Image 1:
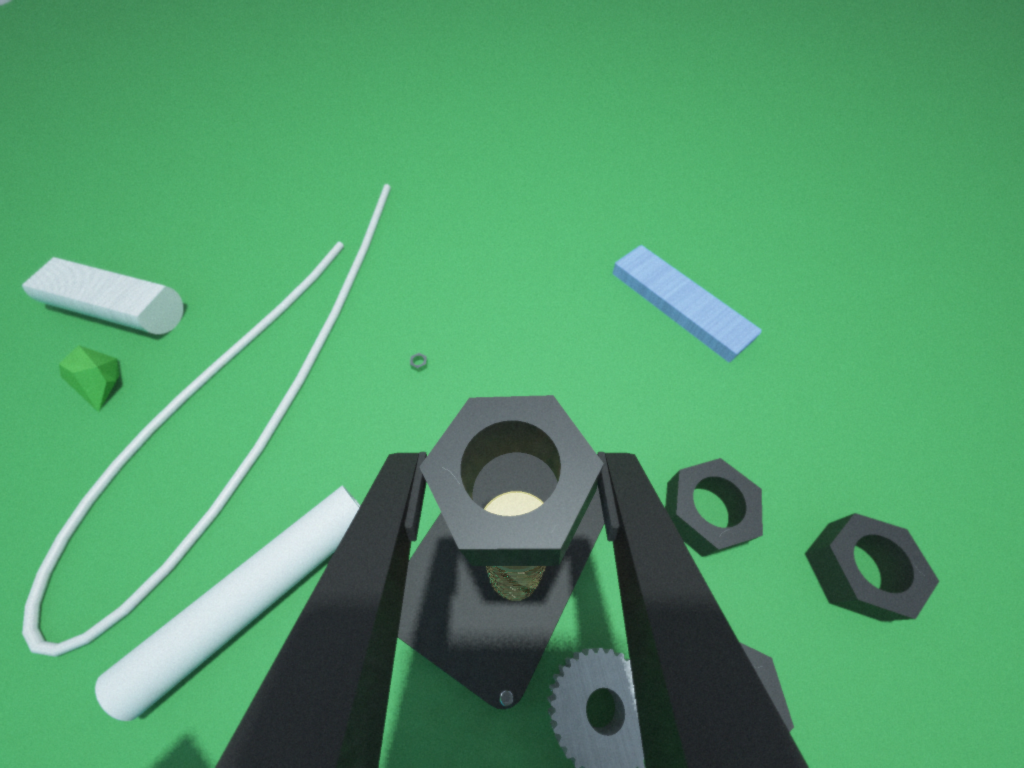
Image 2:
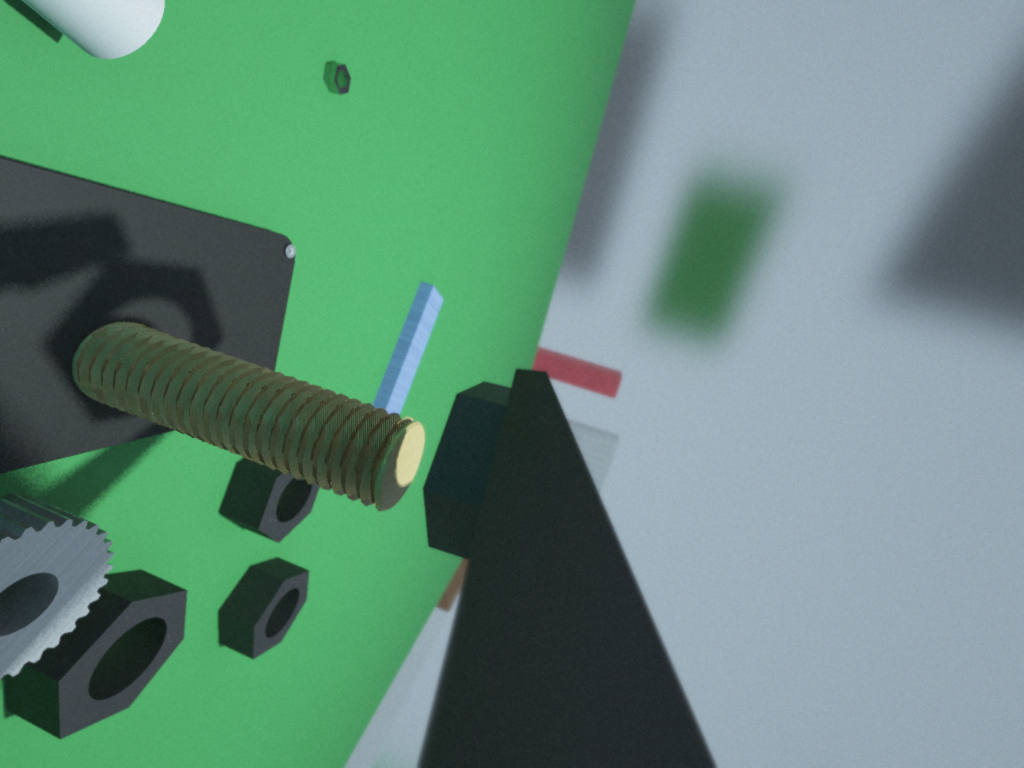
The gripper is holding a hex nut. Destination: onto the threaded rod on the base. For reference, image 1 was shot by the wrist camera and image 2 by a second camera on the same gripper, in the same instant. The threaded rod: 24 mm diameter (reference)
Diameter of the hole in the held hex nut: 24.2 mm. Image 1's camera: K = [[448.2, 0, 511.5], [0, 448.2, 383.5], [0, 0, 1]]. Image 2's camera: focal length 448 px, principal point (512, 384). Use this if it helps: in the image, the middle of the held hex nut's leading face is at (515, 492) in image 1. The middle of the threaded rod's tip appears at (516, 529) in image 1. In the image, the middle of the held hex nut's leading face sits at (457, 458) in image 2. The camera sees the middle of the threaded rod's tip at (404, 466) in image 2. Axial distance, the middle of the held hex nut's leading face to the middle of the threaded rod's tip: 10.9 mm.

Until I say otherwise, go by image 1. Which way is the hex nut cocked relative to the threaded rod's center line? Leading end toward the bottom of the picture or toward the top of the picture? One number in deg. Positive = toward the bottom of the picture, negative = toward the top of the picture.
+2

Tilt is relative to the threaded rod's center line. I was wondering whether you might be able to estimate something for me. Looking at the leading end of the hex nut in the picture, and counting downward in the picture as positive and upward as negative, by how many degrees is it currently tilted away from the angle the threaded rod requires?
+2°

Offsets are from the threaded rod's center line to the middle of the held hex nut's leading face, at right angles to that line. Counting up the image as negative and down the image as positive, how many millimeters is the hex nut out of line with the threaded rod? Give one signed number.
-7.6 mm

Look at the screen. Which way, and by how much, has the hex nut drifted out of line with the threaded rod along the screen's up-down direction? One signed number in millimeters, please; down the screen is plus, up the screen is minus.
-7.6 mm
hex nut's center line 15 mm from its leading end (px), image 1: (511, 473)
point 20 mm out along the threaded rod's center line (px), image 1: (517, 511)
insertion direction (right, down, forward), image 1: [0.00, 0.51, 0.86]
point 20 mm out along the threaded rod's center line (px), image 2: (479, 494)
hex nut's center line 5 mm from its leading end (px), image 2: (475, 463)
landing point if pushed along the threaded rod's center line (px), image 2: (418, 444)
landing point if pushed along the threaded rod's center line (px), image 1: (515, 503)

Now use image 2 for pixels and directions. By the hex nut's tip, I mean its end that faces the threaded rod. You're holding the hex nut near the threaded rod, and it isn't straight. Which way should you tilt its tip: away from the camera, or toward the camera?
toward

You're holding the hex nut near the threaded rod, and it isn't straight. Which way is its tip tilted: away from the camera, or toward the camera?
away

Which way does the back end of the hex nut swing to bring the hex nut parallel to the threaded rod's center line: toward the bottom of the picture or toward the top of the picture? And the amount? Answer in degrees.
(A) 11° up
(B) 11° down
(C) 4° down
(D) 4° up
C
